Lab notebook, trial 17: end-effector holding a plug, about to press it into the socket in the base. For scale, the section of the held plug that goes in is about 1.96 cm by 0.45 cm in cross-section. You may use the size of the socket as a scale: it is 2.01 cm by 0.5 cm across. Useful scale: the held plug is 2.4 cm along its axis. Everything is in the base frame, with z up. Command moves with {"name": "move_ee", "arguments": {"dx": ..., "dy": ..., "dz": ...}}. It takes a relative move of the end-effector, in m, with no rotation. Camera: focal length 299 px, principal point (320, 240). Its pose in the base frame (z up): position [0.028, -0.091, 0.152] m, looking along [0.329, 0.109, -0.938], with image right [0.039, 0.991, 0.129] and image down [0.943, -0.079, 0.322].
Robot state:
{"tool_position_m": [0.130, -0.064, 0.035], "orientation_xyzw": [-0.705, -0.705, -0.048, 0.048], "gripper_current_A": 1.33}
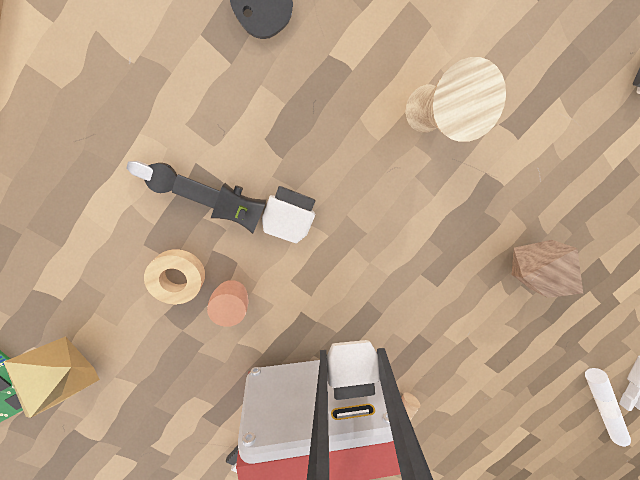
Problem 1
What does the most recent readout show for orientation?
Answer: [-0.705, -0.705, -0.048, 0.048]
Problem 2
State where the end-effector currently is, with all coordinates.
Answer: [0.130, -0.064, 0.035]
